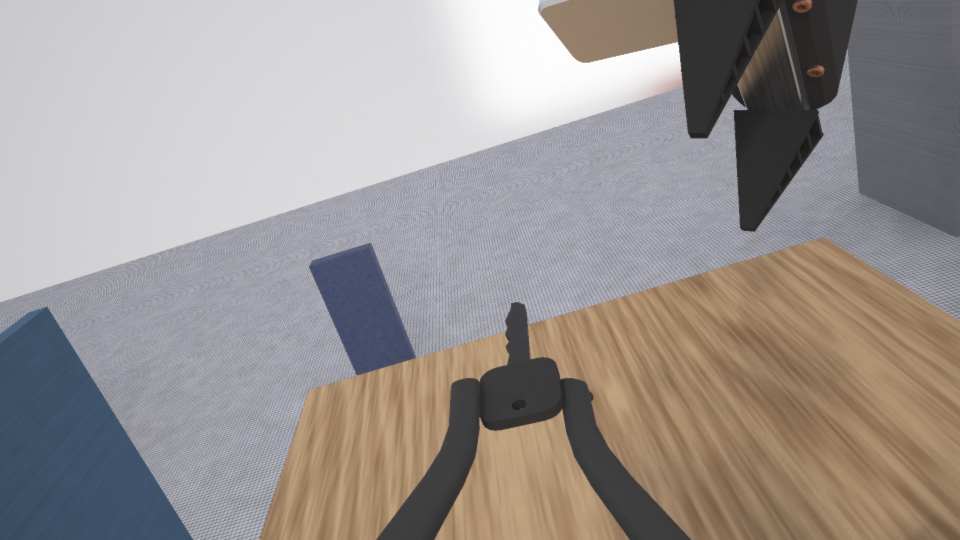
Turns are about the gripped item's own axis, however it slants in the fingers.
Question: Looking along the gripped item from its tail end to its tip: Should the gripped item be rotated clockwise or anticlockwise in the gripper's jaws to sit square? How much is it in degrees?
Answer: clockwise, 17 deg
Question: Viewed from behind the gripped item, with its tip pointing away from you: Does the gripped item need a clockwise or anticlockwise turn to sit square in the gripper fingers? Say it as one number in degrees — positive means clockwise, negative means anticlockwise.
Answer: +17
